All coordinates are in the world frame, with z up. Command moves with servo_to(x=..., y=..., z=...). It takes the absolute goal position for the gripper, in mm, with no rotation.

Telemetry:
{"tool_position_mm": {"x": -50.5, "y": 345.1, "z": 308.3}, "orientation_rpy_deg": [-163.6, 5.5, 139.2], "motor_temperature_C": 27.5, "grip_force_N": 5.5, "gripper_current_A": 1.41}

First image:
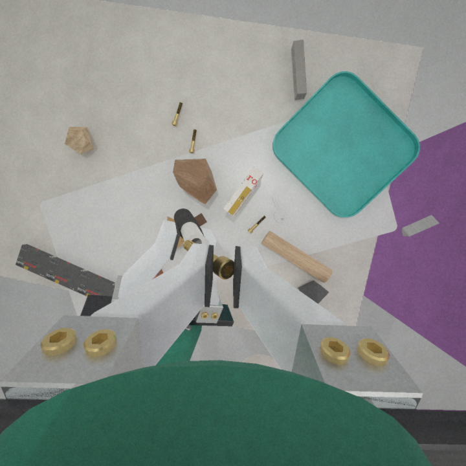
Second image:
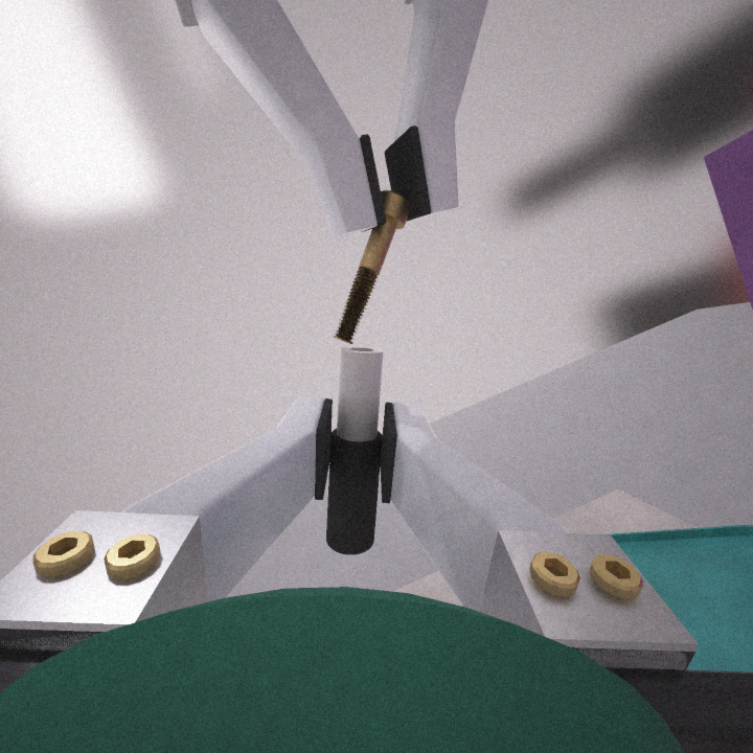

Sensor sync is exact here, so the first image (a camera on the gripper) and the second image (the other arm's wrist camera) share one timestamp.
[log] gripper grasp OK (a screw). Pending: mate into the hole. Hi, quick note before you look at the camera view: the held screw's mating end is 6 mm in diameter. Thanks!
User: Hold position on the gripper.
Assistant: servo_to(x=-50.5, y=345.1, z=308.3)
